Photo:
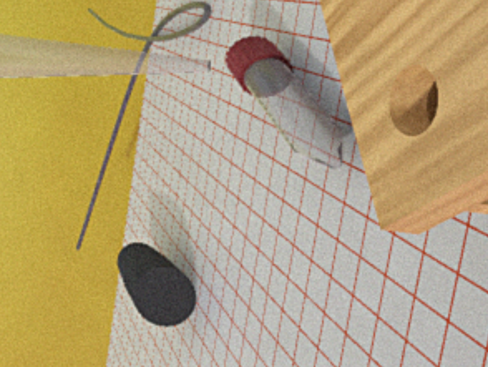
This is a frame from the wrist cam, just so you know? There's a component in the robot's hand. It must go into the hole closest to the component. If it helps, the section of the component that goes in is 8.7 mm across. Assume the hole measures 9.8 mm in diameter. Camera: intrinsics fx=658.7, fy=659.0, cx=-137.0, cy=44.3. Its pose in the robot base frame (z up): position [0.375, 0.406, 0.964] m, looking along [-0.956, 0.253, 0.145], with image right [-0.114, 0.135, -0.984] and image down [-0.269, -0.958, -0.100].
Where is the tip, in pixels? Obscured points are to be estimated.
[209, 66]

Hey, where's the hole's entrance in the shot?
[412, 100]

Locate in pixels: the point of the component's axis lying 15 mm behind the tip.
[96, 60]

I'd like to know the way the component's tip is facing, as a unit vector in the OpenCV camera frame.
[0.97, 0.04, -0.24]

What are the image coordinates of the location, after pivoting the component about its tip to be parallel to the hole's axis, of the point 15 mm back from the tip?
[98, 55]

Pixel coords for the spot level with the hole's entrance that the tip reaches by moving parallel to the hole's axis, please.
[423, 87]

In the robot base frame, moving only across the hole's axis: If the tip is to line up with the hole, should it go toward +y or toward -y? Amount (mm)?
1.4 mm -y

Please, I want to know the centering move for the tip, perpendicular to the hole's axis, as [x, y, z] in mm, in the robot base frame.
[-2.2, -1.4, 0.0]

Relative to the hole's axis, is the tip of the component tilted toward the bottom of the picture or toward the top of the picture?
Up

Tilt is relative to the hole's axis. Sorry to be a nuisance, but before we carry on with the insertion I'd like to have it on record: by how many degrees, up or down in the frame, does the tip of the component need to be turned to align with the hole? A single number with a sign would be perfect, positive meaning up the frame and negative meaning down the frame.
-3°

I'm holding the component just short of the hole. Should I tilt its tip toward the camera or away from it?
Away from the camera.

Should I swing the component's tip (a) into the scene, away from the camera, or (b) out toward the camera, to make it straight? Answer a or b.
a

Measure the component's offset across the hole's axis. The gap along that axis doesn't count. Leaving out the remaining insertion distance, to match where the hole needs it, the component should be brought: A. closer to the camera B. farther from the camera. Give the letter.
B

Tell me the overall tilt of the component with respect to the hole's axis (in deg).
7
